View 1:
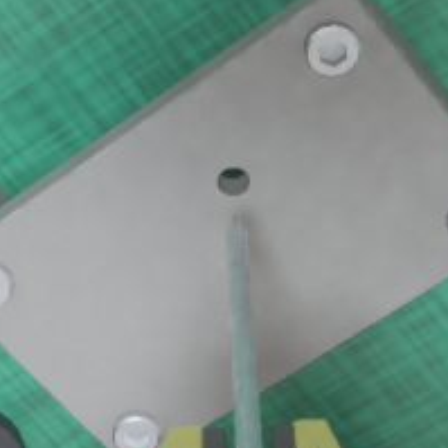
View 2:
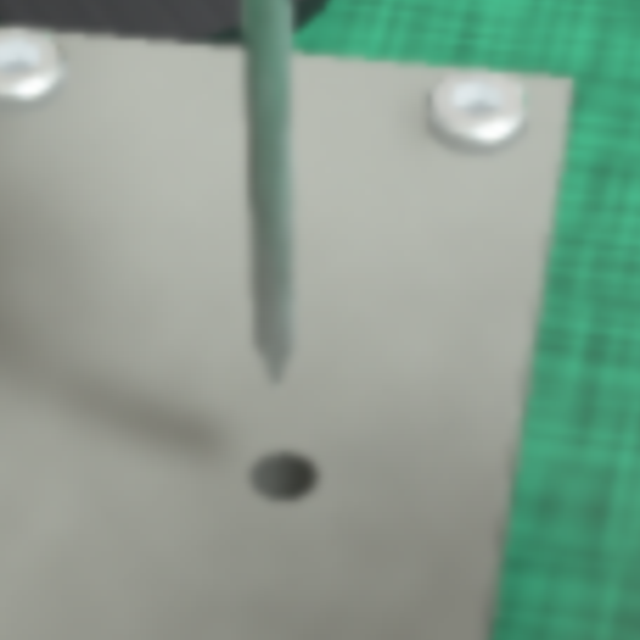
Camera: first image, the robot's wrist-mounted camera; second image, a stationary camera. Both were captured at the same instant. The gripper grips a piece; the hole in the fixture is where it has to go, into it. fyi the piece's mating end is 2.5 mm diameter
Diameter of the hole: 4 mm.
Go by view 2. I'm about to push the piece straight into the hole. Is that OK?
Yes. It's lined up and straight, so slide it straight in.
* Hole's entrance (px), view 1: [233, 181]
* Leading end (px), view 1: [235, 216]
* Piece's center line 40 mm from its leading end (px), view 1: [248, 442]
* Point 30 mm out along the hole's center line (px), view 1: [242, 330]
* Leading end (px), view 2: [275, 385]
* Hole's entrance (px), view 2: [284, 476]
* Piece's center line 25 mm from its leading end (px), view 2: [267, 39]
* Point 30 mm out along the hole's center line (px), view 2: [274, 74]
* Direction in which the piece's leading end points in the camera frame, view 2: [-0.03, 0.68, 0.73]
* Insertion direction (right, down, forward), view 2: [-0.03, 0.68, 0.74]
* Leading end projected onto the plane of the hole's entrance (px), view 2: [278, 472]
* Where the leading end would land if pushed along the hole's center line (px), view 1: [233, 185]
